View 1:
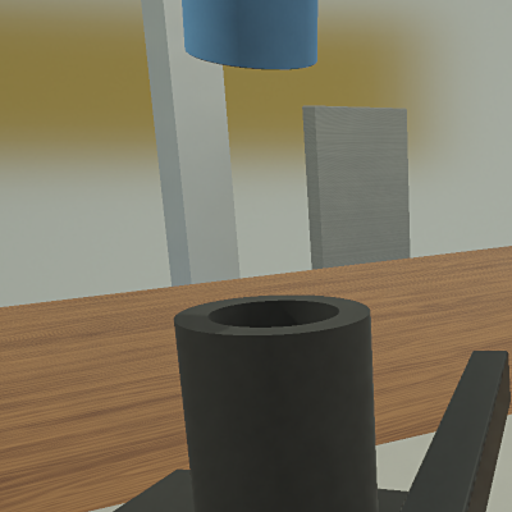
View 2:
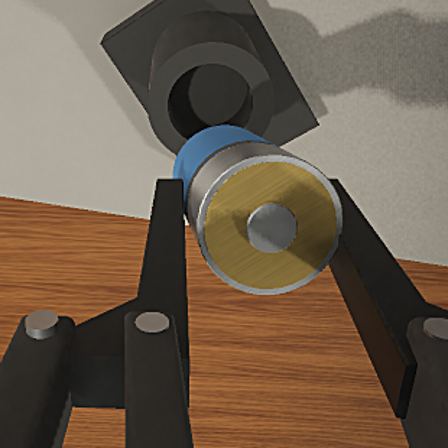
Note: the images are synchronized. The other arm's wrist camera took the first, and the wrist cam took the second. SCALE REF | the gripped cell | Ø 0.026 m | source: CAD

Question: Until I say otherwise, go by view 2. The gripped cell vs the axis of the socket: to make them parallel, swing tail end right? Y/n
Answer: no
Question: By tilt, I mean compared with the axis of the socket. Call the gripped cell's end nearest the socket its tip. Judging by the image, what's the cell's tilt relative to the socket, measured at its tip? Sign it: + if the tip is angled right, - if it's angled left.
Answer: -8°
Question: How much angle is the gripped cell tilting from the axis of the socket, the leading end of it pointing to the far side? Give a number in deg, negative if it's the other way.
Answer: +13
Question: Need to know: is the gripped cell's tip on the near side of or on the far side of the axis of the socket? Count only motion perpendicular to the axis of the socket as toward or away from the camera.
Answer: far side
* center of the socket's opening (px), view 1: [274, 312]
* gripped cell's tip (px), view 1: [252, 56]
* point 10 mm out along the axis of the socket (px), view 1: [271, 268]
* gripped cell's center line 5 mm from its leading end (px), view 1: [251, 30]
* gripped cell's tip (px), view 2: [222, 175]
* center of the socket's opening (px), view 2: [210, 105]
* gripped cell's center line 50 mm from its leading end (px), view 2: [270, 227]
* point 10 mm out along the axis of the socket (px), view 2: [211, 115]
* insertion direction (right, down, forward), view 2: [0.08, -0.46, 0.88]
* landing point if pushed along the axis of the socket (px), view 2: [211, 107]
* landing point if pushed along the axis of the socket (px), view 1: [271, 312]
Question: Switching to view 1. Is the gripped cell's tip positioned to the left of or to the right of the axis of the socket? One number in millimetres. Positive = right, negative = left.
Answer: -0.8
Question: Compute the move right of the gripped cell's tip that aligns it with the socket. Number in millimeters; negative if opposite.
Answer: +0.8
